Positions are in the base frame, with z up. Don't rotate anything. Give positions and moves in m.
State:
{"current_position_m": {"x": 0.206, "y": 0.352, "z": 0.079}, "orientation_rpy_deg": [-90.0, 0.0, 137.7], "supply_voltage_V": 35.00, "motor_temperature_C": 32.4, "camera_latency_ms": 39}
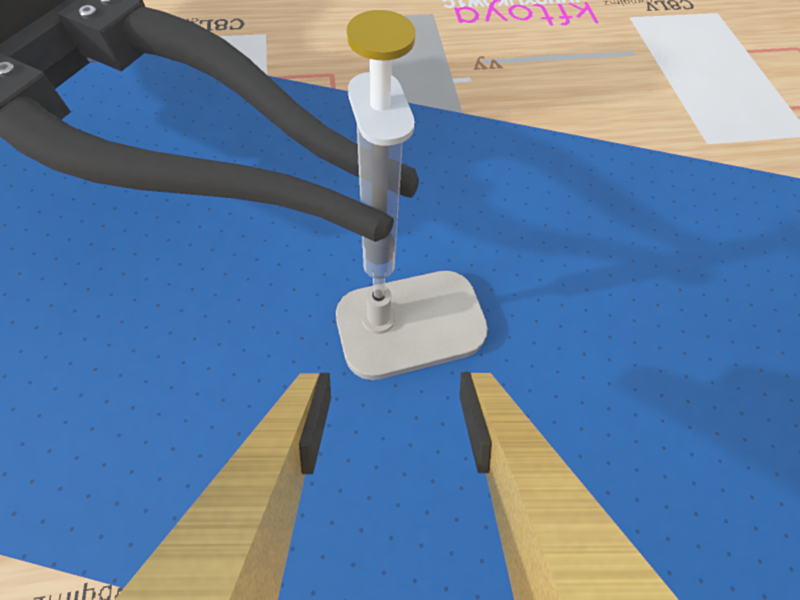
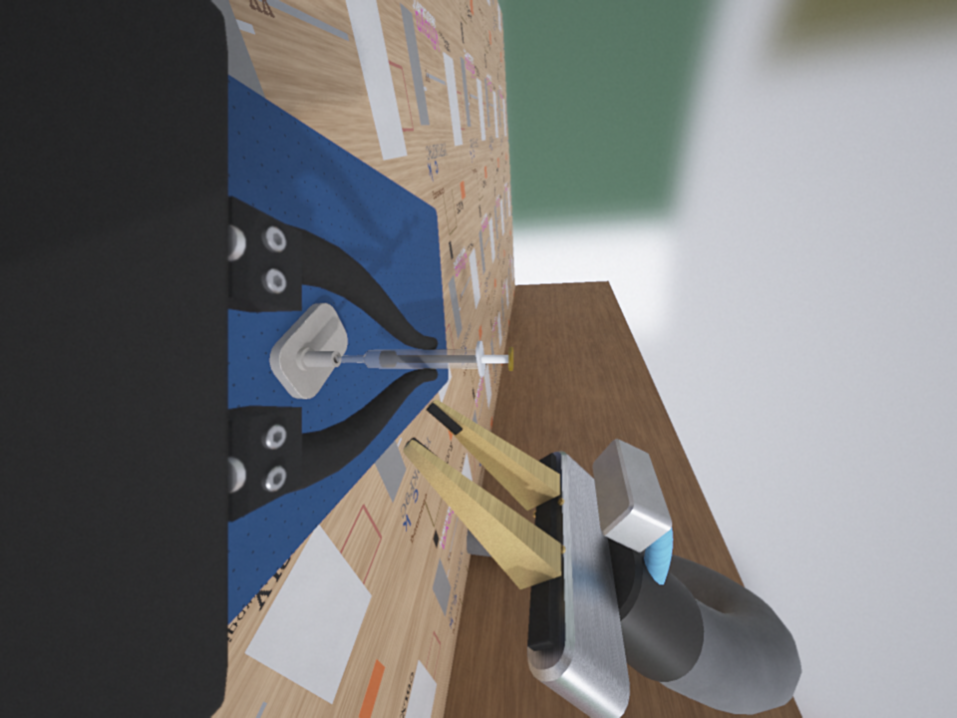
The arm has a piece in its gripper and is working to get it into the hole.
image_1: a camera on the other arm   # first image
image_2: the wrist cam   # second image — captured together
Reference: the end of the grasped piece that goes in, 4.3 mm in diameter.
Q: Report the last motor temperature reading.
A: 32.4 C
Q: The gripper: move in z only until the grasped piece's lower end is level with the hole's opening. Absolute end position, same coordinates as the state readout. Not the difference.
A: {"x": 0.206, "y": 0.352, "z": 0.078}
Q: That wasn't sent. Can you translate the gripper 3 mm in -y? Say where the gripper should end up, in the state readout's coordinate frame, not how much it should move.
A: {"x": 0.206, "y": 0.349, "z": 0.079}
